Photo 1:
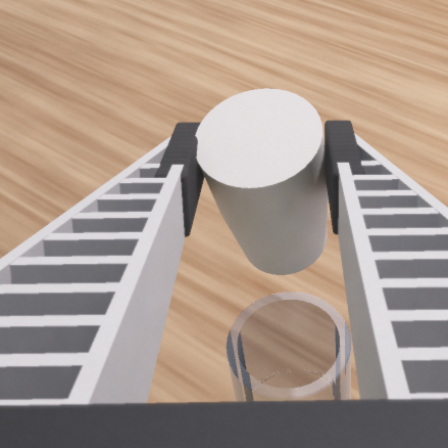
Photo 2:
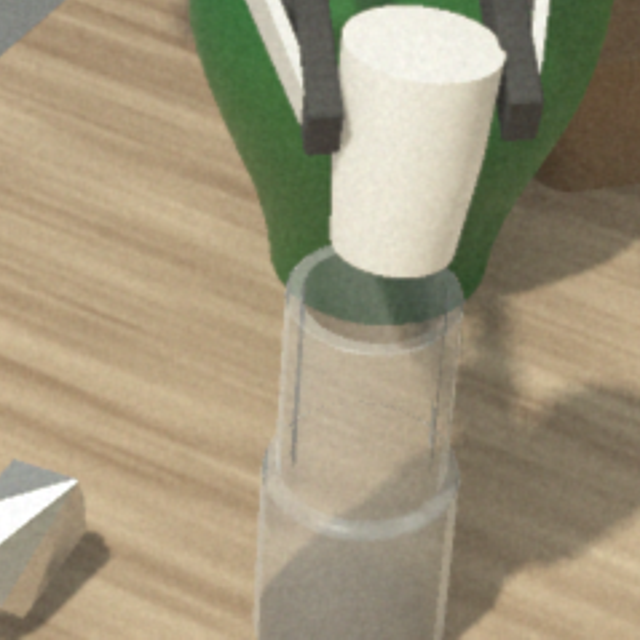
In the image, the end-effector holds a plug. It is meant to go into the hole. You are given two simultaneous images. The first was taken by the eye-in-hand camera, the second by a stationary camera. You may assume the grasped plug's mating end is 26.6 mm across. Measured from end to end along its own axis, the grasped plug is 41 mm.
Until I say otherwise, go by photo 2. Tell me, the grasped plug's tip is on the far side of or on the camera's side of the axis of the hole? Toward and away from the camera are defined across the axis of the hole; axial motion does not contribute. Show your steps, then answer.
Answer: Photo 2: tip at (392, 244), hole at (375, 294)
Photo 1: tip at (284, 237), hole at (288, 341)
Let g be the gap along the axis, d the offset away from photo 2's camera, and s the offset to the right in photo 2
s ≈ 2.4 mm
In photo 2 it looks 9.1 mm out along the axis: 0.76 g + 0.65 d = 9.1
In photo 1 it looks 25.9 mm out along the axis: 0.55 g - 0.81 d + 0.21 s = 25.9
Solving: g = 24.5 mm, d = -14.7 mm
So: Camera's side

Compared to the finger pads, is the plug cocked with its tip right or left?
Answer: Left

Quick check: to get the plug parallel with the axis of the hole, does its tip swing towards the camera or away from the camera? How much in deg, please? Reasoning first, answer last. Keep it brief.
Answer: If it were straight, the plug would be seen about 51° from end-on
It's seen about 59° from end-on
Its upper end leans 59 - 51 = 8° away from the camera, so its tip points towards the camera
So: Away, 8°

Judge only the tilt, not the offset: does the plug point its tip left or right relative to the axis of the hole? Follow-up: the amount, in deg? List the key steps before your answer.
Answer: Tip at (392, 244)
30 mm back along its center line: (415, 97)
If it were straight, that would be at (403, 109)
The difference has a component of 10.7 px right
At about 5.79 px/mm, that's 10.7 / 5.79 = 1.8 mm
Its upper end leans asin(1.8 / 30) = 3° that way, so its tip points left
So: Left, 3°
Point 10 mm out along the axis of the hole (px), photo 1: (286, 319)
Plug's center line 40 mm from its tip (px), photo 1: (258, 137)
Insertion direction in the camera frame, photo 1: [0.05, 0.73, 0.68]
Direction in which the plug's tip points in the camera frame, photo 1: [0.13, 0.63, 0.77]
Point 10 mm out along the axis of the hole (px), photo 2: (378, 253)
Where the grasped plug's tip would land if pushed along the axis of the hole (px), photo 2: (383, 348)
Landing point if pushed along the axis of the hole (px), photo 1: (289, 295)
